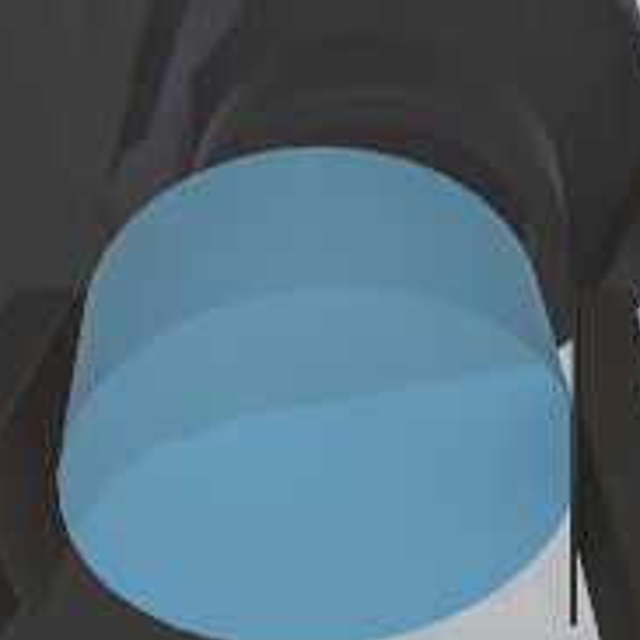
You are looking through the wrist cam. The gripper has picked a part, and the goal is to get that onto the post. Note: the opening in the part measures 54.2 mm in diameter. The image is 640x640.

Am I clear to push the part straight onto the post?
Not yet. Tilt the part's tail end 6 degrees left, pivoting on its leading end. Shift the part 7 mm right and 3 mm towards the camera. Then slide it straight on.

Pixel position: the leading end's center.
(322, 338)

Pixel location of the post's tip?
(378, 263)

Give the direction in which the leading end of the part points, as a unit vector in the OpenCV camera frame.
[-0.21, -0.63, 0.75]

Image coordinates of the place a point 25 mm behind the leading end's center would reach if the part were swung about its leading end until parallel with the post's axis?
(307, 474)

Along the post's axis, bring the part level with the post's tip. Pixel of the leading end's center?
(329, 277)
